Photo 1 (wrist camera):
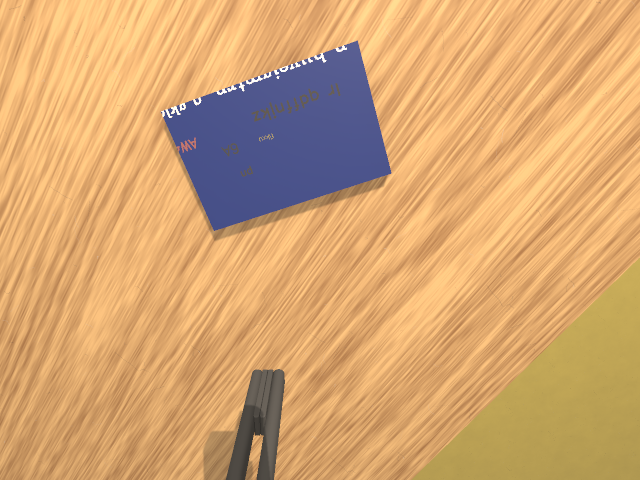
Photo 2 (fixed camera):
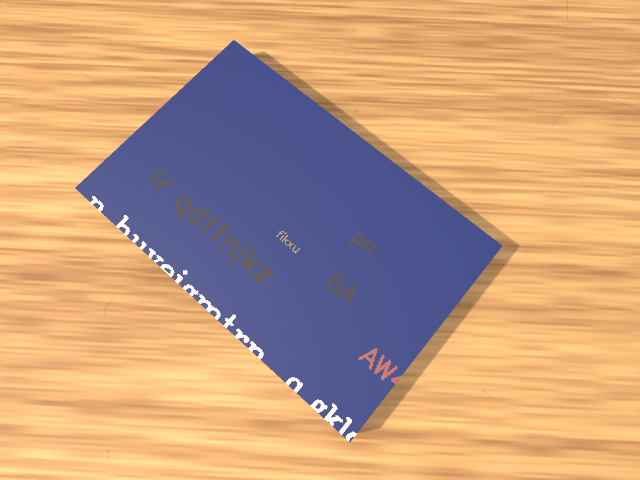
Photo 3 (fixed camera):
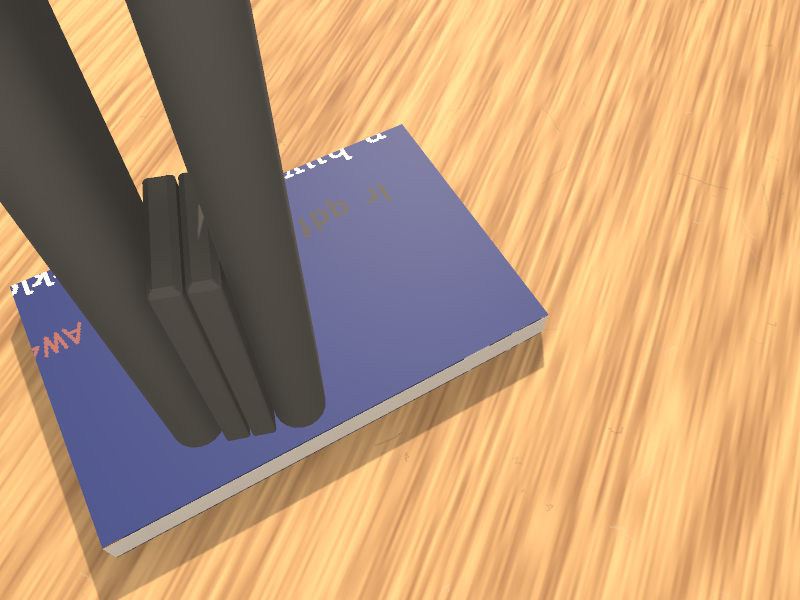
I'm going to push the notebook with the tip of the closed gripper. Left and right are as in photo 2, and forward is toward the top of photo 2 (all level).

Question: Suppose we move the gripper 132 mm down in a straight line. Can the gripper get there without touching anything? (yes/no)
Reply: yes
